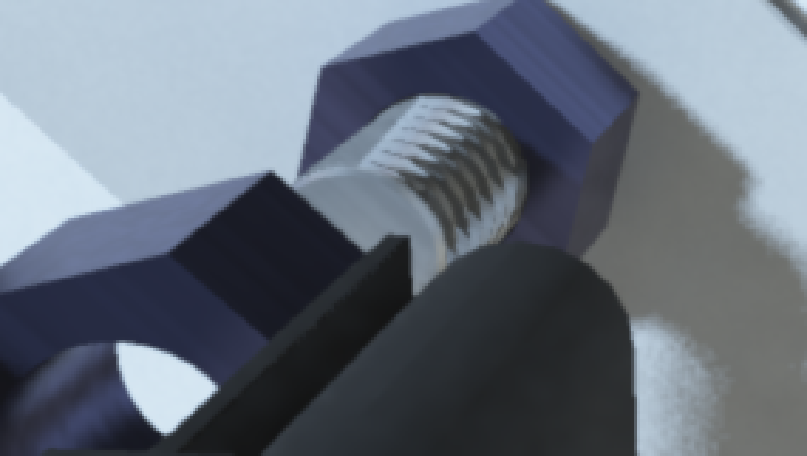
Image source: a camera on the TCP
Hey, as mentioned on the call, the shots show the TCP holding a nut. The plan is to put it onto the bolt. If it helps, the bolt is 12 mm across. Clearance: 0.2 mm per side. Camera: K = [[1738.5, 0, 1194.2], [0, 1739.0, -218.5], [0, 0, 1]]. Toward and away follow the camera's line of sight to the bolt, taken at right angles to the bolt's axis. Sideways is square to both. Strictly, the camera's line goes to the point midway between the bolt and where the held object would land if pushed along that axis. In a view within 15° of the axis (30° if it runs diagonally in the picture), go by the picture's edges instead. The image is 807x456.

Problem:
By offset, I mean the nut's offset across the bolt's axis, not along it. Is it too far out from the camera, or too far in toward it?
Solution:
Too far in toward the camera, 1.9 mm.
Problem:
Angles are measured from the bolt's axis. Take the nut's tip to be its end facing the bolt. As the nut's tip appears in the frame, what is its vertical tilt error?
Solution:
Tip tilted up
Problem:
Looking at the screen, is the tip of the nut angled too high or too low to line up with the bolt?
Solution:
Too high
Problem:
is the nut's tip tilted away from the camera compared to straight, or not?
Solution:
yes
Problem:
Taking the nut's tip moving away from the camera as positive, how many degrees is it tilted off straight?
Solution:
2°
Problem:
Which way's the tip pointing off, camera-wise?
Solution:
Away from the camera.
